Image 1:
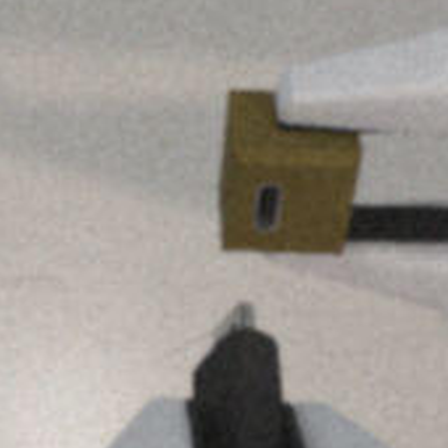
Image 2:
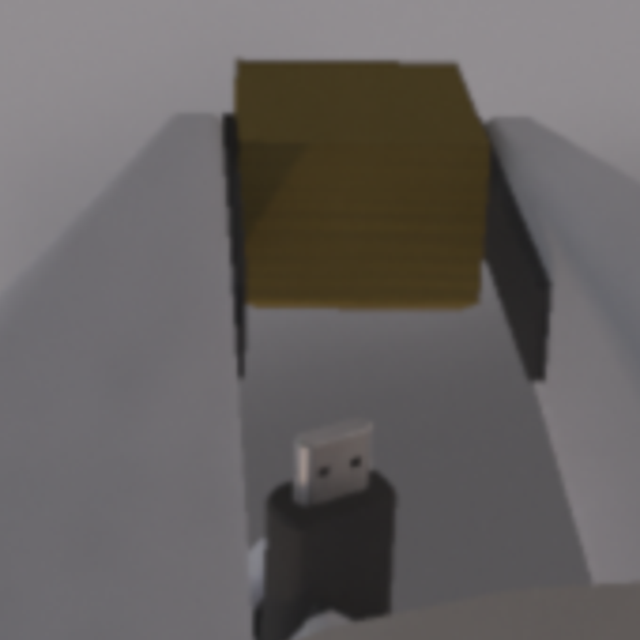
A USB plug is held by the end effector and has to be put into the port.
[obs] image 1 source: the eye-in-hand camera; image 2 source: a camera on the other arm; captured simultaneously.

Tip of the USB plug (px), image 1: (232, 320)
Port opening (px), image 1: (267, 207)
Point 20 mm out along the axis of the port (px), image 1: (276, 303)
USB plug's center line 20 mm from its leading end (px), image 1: (238, 436)
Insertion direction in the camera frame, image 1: [0.05, -0.69, 0.72]
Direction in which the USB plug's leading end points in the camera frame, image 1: [0.05, -0.69, 0.72]
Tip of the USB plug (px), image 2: (334, 430)
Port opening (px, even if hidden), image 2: (339, 249)
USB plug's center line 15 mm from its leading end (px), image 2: (329, 561)
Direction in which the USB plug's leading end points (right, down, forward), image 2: [0.00, -0.96, -0.29]
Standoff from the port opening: 22.7 mm
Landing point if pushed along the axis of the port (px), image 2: (342, 219)
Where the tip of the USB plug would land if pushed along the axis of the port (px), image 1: (226, 209)

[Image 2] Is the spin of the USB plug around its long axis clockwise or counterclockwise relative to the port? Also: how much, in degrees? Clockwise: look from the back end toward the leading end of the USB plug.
Clockwise, 28°

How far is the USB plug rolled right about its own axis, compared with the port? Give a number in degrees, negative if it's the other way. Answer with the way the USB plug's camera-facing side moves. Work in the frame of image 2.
+28

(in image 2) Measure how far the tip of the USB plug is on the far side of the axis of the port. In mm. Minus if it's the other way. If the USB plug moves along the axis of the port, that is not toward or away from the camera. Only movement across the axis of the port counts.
+6.1

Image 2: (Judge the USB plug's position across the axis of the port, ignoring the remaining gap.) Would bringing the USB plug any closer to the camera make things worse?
No

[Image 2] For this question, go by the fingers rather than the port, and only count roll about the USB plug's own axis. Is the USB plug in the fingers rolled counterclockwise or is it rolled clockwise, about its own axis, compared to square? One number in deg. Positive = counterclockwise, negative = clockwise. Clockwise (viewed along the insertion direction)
-28

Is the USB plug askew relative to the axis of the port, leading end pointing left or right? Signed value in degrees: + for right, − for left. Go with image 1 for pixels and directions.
0
